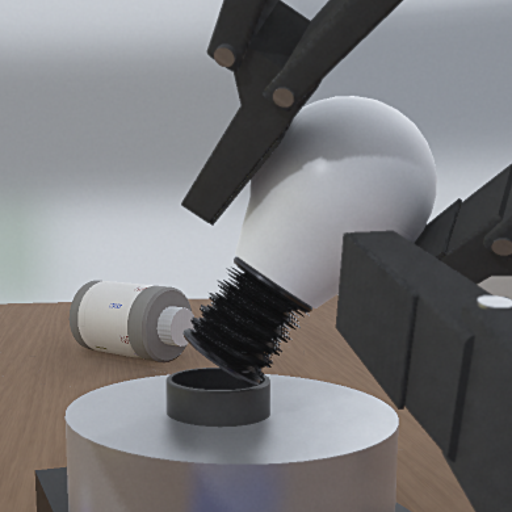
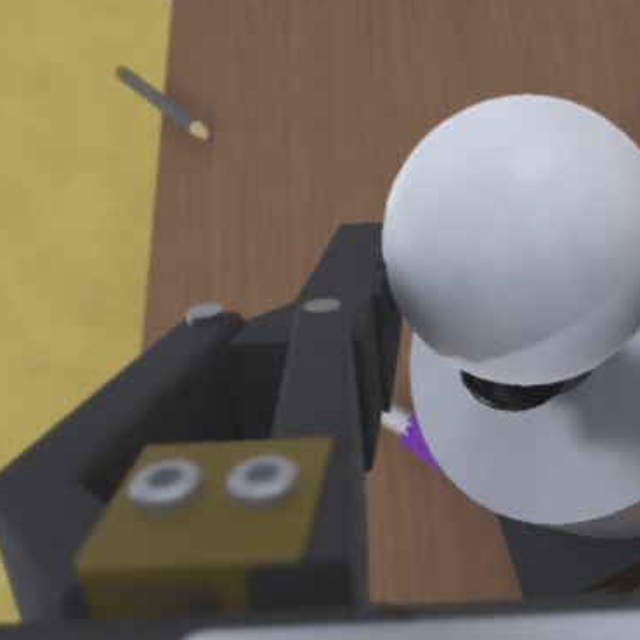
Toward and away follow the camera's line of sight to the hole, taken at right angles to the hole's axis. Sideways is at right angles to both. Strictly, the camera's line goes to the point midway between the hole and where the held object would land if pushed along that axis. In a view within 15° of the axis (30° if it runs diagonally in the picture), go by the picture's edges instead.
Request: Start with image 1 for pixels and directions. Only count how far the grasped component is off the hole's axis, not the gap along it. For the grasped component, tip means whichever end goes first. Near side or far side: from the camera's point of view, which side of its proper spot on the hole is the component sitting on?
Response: Near side
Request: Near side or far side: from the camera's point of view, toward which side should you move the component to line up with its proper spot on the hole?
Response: Far side
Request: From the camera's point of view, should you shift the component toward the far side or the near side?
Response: The far side
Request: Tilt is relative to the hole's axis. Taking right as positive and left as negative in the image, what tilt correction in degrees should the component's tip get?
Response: 34.7°
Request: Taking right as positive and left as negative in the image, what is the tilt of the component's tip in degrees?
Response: -34.7°
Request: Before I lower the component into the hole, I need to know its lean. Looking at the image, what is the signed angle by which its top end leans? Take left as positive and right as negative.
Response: -34.7°
